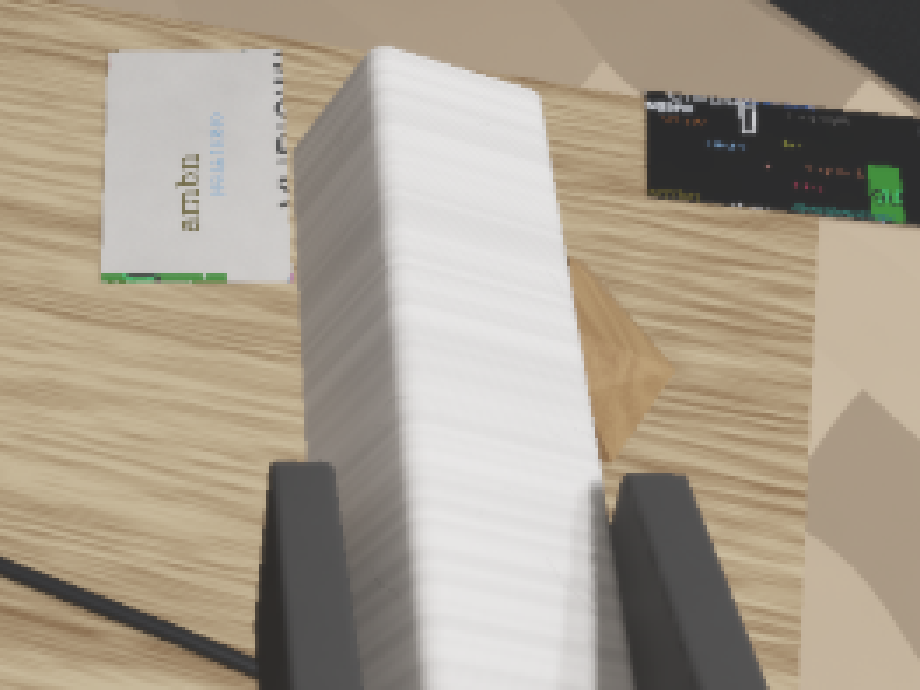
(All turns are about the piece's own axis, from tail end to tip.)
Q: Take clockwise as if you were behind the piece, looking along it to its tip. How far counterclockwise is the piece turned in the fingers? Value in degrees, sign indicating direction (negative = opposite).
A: -20.8

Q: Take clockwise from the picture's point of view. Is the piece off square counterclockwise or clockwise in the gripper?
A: Clockwise
